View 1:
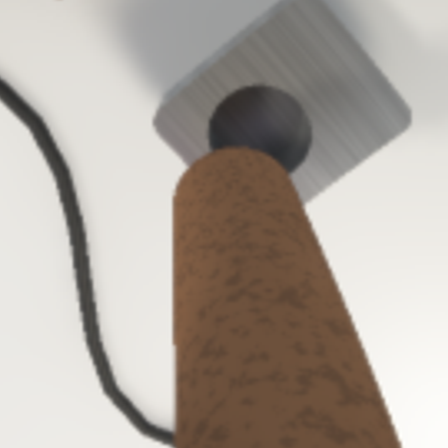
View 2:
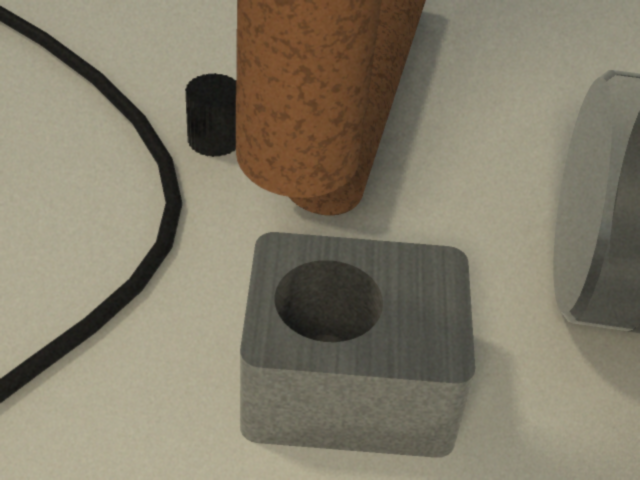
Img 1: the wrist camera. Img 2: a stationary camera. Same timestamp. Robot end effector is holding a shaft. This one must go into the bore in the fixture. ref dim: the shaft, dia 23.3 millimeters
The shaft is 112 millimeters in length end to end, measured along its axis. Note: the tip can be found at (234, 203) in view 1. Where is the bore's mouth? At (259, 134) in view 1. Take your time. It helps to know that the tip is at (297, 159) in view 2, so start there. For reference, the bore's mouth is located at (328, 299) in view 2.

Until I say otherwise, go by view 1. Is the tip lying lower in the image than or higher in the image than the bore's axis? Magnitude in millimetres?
lower, 5.9 mm
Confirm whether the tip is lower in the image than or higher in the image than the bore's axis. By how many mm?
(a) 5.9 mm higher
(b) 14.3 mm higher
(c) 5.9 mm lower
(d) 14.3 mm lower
c
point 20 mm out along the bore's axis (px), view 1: (263, 152)
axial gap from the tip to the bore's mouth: 39.5 mm
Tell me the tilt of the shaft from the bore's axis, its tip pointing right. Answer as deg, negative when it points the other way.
-3
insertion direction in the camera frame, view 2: [-0.06, 0.70, 0.71]
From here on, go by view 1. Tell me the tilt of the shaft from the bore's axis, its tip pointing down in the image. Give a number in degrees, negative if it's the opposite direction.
-2
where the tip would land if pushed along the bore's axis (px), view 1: (232, 158)
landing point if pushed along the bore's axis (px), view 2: (289, 297)
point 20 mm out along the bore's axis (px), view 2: (335, 234)
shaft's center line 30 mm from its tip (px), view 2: (306, 32)
